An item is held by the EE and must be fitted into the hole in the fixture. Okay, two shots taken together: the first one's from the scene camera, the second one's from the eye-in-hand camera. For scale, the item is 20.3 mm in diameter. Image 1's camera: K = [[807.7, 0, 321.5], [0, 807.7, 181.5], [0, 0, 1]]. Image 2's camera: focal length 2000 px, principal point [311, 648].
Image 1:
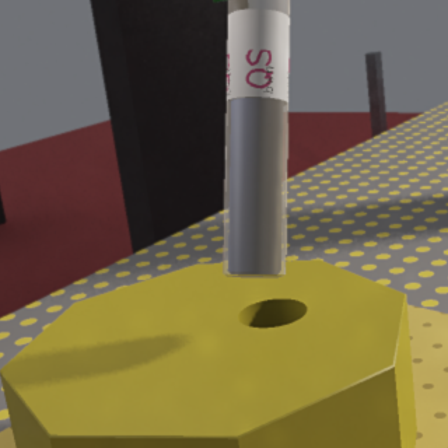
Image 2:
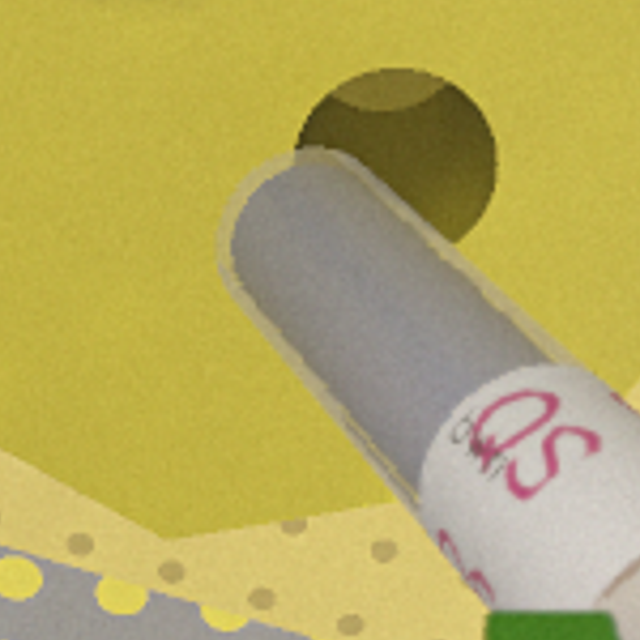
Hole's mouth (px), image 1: [272, 312]
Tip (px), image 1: [254, 276]
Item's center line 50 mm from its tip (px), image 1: [257, 124]
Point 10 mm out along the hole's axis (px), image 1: [269, 285]
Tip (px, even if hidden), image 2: [300, 234]
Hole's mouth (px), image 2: [395, 168]
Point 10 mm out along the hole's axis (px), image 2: [397, 202]
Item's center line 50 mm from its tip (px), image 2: [492, 435]
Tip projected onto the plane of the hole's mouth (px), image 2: [301, 173]
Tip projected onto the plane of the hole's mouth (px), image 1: [260, 326]
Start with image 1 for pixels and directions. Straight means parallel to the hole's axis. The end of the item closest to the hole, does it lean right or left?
It leans left.
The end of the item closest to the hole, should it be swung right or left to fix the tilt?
It should be swung right.
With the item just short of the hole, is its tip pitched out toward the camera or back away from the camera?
Out toward the camera
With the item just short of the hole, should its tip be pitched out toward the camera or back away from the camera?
Back away from the camera
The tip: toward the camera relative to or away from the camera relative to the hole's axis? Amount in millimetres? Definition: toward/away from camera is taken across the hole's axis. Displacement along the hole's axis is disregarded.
Toward, 9.9 mm
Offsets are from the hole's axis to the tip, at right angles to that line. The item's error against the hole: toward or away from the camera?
Toward
